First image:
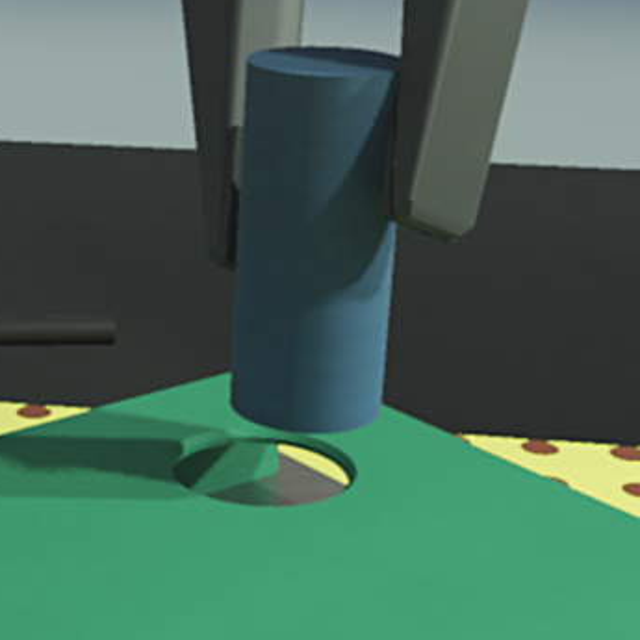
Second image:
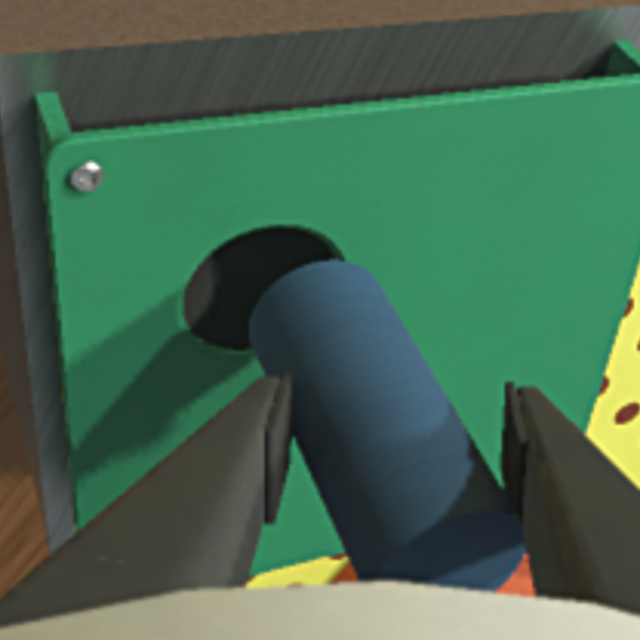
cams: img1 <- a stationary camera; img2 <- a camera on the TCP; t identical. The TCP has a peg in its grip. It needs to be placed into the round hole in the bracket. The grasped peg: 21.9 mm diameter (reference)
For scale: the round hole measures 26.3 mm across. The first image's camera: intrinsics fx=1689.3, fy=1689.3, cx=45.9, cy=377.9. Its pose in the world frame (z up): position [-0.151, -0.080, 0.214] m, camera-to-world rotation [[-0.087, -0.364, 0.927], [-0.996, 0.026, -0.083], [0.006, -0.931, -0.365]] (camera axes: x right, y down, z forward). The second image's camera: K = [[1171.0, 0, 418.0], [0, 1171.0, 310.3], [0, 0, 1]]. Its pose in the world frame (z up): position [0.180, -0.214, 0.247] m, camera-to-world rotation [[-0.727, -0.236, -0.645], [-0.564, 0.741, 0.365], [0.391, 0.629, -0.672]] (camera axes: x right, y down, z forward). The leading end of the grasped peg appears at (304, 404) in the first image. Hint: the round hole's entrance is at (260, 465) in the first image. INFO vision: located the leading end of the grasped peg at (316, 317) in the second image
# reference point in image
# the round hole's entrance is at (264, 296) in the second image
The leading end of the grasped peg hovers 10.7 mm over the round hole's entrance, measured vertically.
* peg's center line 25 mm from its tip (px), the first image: (315, 241)
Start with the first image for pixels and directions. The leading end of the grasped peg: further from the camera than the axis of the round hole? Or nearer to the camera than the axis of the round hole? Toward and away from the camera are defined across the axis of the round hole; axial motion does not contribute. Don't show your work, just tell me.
nearer
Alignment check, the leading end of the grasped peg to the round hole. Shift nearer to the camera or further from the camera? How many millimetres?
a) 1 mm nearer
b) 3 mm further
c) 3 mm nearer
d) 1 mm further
d
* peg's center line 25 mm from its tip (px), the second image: (375, 429)
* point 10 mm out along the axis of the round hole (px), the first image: (263, 403)
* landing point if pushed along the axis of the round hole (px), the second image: (294, 275)
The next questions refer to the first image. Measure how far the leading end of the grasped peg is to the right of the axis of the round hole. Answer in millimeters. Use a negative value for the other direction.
6
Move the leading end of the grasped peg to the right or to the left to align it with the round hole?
left
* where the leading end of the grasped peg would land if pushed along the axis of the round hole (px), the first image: (300, 471)
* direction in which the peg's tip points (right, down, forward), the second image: [-0.39, -0.63, 0.67]
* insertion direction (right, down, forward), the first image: [-0.01, 0.93, 0.36]
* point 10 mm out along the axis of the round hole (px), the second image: (284, 336)
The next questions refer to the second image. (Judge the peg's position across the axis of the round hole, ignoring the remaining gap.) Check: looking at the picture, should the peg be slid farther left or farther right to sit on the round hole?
Farther left
